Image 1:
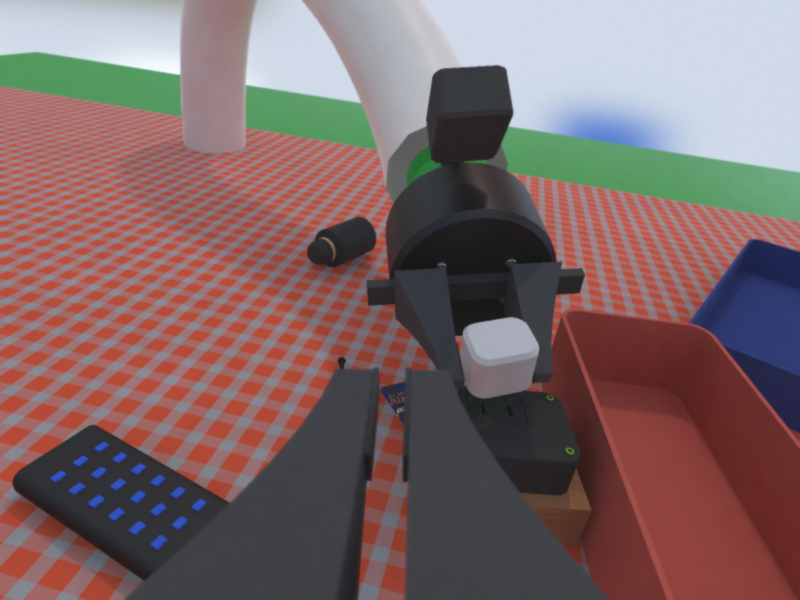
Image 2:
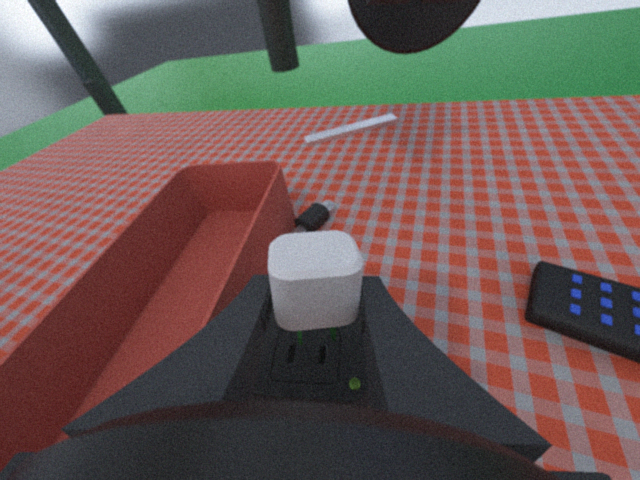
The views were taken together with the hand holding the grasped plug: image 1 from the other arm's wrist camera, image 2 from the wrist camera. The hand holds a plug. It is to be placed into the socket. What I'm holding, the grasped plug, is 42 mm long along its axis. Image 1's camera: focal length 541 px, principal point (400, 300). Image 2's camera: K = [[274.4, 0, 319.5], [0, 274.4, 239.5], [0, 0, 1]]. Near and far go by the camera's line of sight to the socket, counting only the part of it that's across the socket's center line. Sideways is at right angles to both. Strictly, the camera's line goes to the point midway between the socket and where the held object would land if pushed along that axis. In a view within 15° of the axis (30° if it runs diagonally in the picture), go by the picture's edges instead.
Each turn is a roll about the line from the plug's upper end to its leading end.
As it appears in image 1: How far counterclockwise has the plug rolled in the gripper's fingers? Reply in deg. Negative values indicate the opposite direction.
8.8
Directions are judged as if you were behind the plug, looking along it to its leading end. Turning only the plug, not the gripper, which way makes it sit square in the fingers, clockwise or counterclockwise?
clockwise
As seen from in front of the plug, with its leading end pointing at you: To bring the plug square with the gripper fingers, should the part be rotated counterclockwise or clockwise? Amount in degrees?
counterclockwise, 8.8°
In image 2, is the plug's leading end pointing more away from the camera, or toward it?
away
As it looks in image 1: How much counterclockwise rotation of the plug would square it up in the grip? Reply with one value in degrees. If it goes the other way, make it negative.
-8.8
